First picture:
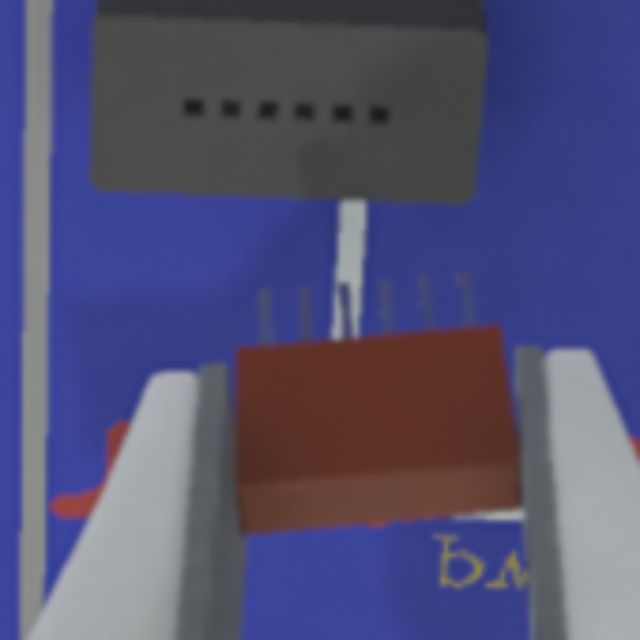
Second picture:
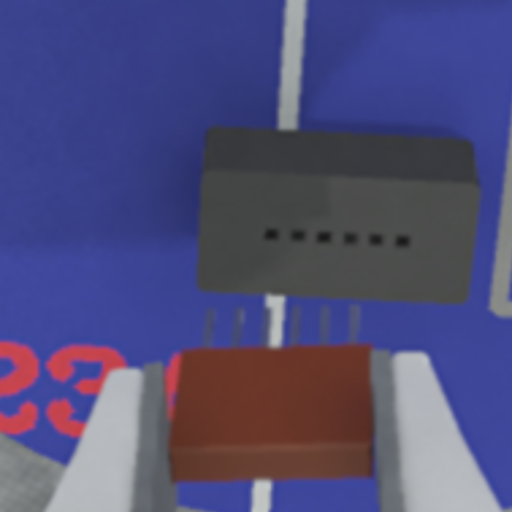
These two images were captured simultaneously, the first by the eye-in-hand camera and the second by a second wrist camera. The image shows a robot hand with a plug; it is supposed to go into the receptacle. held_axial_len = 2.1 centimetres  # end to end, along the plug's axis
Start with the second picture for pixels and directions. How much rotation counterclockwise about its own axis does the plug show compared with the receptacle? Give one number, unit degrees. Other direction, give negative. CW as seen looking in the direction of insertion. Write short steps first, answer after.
Across its tip, its midline runs from [206, 312] to [358, 308]
Matched to the receptacle, that would run from [206, 304] to [358, 315]
So it's rolled about 7° counterclockwise
Answer: 7

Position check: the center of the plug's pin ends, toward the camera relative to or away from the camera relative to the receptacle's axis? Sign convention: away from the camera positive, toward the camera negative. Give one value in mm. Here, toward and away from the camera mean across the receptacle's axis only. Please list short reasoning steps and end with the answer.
The second picture: tip at [282, 310], receptacle at [337, 238]
The first picture: tip at [364, 285], receptacle at [287, 112]
Let g be the gap along the axis, d the offset away from the second picture's camera, and s the offset to the right in the second picture
s ≈ -5.1 mm
In the second picture it looks 6.1 mm out along the axis: 0.56 g + 0.83 d + 0.02 s = 6.1
In the first picture it looks 10.8 mm out along the axis: 0.53 g - 0.84 d + 0.05 s = 10.8
Solving: g = 15.8 mm, d = -3.2 mm
Answer: -3.2
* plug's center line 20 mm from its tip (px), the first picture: [380, 494]
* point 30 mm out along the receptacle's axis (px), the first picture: [278, 389]
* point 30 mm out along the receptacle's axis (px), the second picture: [343, 443]
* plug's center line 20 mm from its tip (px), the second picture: [271, 460]
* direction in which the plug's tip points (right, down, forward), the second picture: [0.03, -0.39, 0.92]
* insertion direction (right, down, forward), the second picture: [-0.01, -0.39, 0.92]
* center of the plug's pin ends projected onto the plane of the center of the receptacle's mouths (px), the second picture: [283, 212]
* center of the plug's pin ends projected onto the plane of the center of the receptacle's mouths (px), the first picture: [362, 148]

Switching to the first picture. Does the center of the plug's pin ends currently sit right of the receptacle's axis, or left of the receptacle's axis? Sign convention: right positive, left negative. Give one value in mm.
5.2

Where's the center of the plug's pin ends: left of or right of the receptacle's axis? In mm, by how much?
right, 5.2 mm
